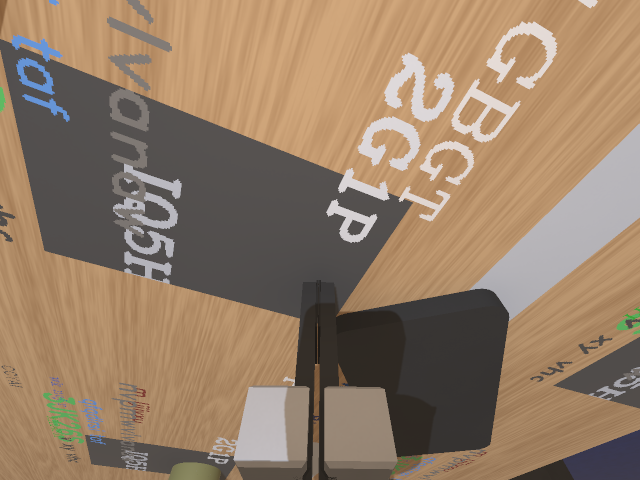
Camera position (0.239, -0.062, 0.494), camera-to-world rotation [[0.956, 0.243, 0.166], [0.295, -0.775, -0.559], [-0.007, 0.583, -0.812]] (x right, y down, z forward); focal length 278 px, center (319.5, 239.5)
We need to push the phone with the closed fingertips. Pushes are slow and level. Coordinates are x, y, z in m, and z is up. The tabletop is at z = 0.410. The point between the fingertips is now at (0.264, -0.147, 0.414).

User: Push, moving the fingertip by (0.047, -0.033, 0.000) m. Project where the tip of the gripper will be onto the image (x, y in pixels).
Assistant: (386, 361)

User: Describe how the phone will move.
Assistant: It slides along with almost no turn.
